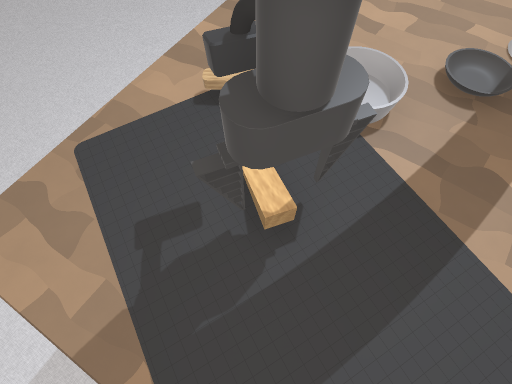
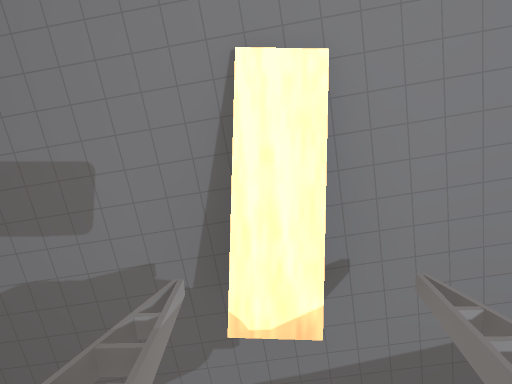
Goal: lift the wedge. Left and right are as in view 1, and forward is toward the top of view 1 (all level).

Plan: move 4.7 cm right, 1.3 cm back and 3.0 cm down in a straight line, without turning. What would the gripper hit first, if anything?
The wedge
